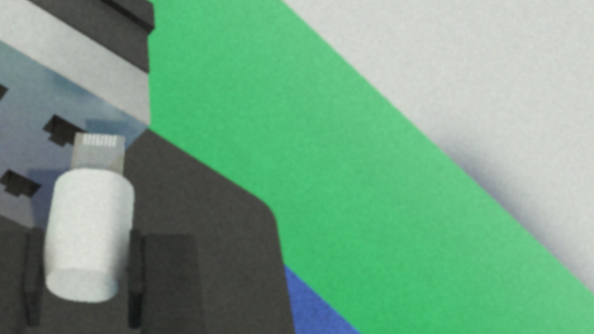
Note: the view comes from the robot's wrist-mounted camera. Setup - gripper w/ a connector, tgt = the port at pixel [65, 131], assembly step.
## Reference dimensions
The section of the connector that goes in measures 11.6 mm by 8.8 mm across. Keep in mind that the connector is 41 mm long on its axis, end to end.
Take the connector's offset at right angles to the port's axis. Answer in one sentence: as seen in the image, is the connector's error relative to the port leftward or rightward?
Its error is rightward.

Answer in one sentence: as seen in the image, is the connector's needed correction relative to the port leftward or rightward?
Its needed correction is leftward.

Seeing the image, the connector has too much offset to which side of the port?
The right

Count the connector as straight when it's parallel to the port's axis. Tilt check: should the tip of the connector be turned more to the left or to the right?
left

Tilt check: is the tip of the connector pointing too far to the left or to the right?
right

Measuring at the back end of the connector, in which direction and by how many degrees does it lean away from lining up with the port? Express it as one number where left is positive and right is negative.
+4°

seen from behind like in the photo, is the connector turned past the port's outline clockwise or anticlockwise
anticlockwise

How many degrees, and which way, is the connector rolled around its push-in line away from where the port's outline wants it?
35° counterclockwise.

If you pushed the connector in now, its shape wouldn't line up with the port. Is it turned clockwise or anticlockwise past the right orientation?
It's turned anticlockwise past it.

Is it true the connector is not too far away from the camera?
Yes

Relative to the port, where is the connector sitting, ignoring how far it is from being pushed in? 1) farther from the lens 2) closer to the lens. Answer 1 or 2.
2

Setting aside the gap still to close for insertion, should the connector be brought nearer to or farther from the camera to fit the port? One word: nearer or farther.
farther

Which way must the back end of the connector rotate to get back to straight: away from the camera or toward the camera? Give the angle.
Toward the camera, 4°

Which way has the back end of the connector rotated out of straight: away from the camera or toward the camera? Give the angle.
Away from the camera, 4°
